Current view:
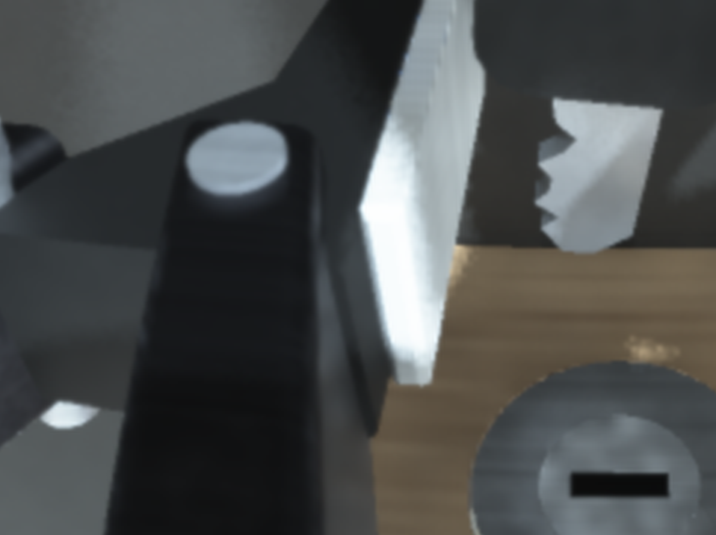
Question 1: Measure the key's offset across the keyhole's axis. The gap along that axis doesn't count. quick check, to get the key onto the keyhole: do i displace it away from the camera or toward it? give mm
toward the camera, 14.6 mm

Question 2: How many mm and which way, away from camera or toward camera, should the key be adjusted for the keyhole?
14.6 mm toward the camera.

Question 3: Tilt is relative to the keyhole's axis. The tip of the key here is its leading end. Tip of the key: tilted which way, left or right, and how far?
7° to the left

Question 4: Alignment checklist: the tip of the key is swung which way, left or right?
left

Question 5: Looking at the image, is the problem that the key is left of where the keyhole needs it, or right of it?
It's left of it.

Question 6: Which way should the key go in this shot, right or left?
It should go right.
